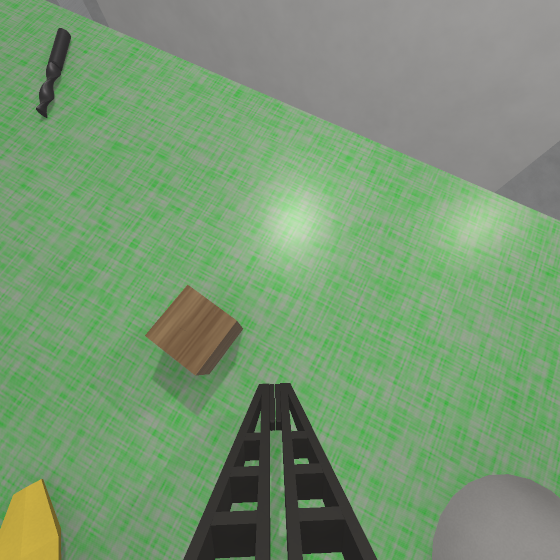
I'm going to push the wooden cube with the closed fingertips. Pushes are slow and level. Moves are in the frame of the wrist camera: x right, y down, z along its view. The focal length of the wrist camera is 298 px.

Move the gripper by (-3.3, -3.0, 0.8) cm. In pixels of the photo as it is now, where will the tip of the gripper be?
(201, 315)

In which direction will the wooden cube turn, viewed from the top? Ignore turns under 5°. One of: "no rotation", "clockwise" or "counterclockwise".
counterclockwise
